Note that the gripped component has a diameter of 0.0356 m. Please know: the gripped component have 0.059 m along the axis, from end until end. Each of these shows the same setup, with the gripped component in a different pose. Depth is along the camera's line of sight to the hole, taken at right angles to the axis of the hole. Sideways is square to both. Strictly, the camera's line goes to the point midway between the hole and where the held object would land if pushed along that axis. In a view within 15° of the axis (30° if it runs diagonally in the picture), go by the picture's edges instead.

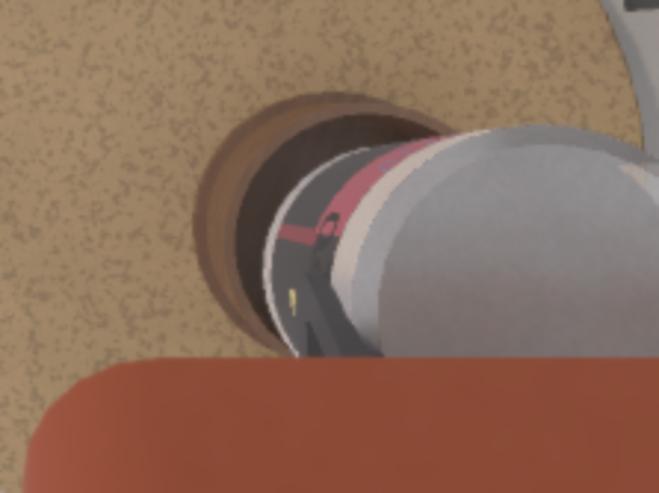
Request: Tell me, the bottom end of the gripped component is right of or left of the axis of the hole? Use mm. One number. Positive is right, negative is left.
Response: -1.3
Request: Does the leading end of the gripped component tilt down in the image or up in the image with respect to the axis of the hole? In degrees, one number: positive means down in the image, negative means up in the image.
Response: +4
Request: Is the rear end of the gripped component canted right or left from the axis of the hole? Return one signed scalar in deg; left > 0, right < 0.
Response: +1
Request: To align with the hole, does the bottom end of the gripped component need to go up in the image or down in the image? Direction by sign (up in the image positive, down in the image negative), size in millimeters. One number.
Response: +1.8
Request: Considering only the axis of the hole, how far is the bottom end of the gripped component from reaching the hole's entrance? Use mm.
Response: Can't tell exactly when looking along the axis: probably 5 to 26 mm. A side view would settle it.

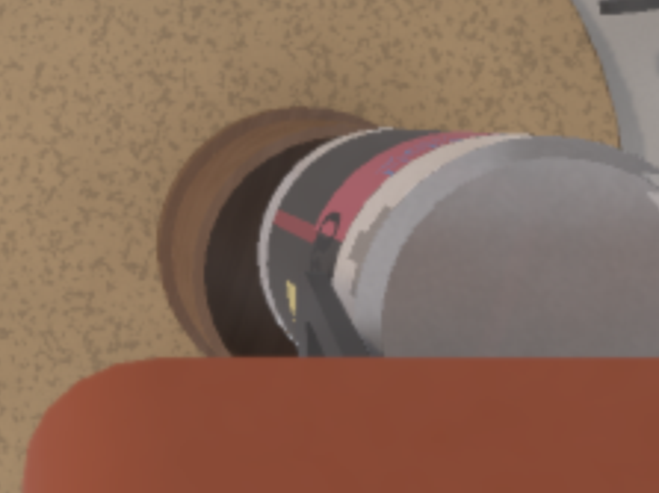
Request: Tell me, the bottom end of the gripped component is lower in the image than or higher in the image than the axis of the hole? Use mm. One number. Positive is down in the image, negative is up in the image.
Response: -5.3
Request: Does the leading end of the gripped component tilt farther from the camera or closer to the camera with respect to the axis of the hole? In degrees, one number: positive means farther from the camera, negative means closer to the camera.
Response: +3
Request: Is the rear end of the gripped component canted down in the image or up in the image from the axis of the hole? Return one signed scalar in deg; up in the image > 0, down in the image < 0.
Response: 0
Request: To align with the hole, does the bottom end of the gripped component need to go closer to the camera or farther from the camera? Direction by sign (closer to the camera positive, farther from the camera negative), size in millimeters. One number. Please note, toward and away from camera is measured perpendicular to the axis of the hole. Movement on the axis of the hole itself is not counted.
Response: +1.4
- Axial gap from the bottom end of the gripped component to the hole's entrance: 6.6 mm

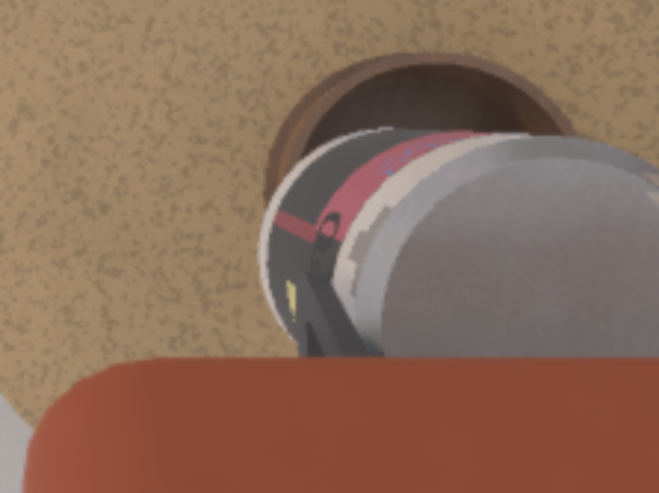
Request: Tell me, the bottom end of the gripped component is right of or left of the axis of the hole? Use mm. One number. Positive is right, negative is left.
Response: -9.1
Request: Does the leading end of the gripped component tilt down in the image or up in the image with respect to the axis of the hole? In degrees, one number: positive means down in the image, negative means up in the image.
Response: -2
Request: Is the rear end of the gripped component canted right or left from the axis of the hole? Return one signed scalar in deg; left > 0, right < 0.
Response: -7
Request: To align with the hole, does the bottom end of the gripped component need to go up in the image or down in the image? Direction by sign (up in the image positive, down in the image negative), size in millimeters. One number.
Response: +7.6
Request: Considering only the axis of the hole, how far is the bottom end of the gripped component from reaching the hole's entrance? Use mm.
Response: Can't tell exactly when looking along the axis: probably 2 to 22 mm. A side view would settle it.

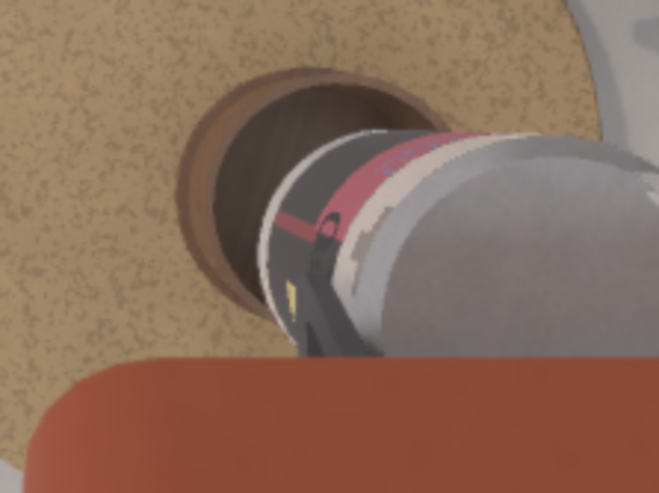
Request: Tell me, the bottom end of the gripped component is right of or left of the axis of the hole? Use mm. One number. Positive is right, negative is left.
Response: -0.3
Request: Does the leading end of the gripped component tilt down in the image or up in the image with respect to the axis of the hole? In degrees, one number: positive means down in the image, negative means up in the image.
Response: 0
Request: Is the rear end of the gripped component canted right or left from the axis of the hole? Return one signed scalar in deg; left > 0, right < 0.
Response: 0
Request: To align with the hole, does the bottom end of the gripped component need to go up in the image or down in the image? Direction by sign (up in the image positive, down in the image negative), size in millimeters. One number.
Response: +4.7
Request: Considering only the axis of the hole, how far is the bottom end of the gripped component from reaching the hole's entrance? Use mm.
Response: Can't tell exactly when looking along the axis: probably 16 to 38 mm. A side view would settle it.

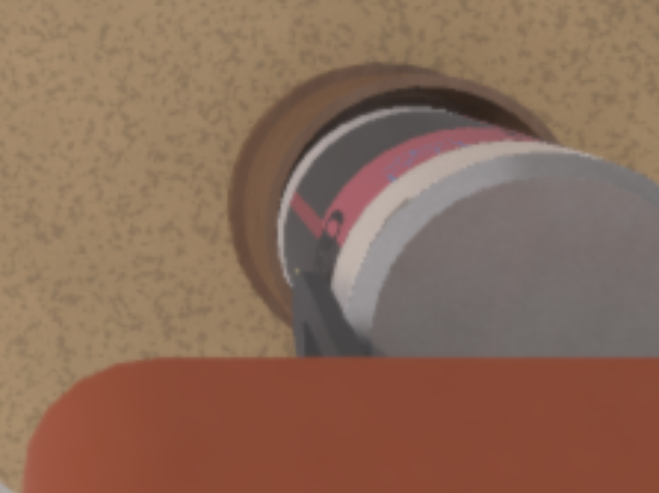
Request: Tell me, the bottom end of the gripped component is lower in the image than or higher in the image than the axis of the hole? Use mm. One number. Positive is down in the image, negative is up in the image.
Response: +1.3
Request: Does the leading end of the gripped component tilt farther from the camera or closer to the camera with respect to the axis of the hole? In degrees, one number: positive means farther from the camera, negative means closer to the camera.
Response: +1
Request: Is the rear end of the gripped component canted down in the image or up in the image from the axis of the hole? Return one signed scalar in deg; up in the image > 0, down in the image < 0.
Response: -4
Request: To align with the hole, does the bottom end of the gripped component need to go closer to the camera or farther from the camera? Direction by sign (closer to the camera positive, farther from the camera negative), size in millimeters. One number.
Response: -2.6
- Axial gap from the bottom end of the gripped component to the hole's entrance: 1.9 mm

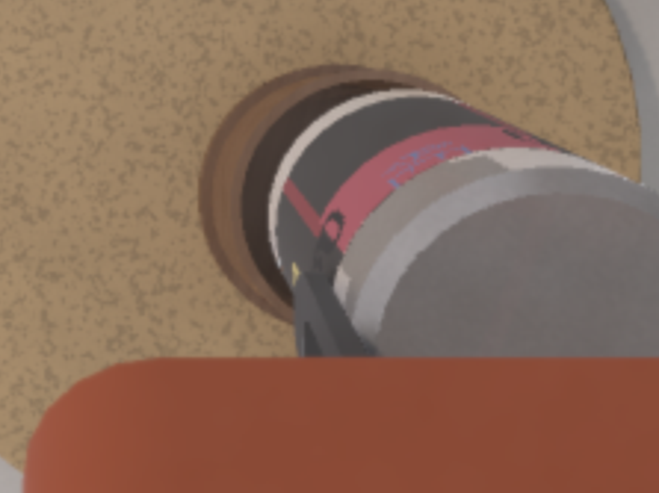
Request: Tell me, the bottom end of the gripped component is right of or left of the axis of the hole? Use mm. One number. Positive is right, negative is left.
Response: -2.2
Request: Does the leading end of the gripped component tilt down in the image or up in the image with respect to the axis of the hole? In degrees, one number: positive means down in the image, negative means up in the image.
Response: -9
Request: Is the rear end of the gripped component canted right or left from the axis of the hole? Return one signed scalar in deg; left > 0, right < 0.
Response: +2
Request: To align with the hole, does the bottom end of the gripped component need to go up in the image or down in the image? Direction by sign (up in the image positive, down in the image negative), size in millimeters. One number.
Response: -0.8
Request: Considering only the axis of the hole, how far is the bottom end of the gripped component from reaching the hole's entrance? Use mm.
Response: Can't tell exactly when looking along the axis: probably 10 to 31 mm. A side view would settle it.

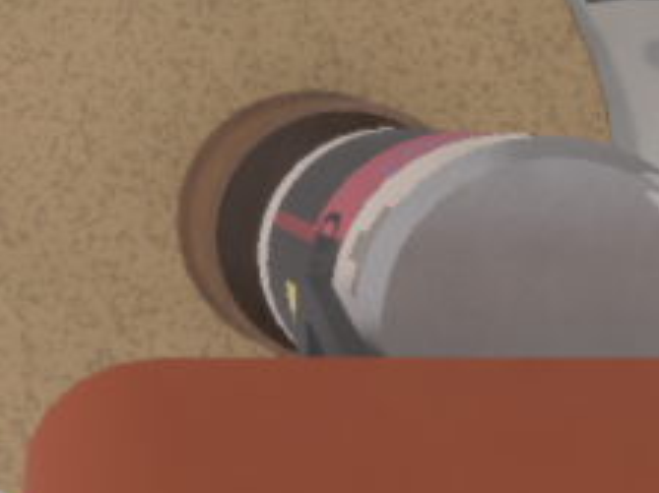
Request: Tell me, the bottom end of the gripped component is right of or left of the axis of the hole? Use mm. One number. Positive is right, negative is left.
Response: 0.0
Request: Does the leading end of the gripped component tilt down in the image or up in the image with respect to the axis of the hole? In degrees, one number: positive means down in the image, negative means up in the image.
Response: 0
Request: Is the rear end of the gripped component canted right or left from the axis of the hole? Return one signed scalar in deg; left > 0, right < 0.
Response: 0
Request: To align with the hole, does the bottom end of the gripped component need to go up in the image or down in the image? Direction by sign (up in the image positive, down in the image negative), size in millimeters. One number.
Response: 0.0
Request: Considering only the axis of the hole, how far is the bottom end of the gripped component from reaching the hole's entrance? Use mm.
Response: Can't tell exactly when looking along the axis: probably 11 to 32 mm. A side view would settle it.

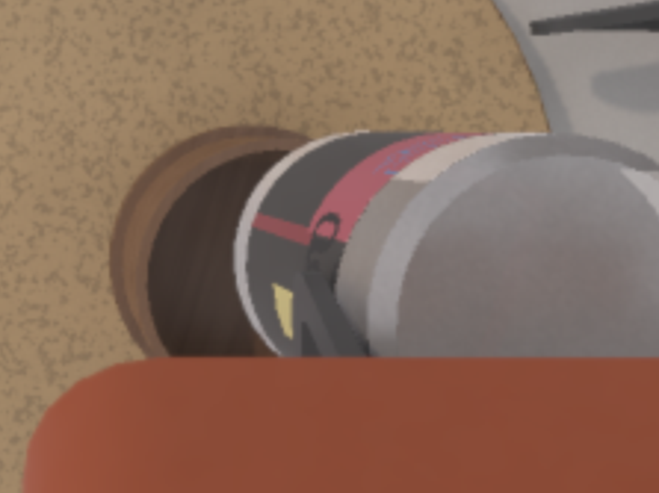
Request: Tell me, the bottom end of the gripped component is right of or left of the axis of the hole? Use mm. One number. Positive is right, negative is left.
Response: +7.7
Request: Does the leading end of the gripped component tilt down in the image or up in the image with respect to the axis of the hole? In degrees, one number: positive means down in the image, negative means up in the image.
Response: 0
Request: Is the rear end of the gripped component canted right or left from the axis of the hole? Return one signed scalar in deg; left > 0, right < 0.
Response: -3
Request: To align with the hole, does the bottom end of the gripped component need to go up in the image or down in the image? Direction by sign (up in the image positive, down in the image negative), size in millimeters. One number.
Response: -5.5
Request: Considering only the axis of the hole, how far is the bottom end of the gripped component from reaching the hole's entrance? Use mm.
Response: Can't tell exactly when looking along the axis: probably 1 to 21 mm. A side view would settle it.
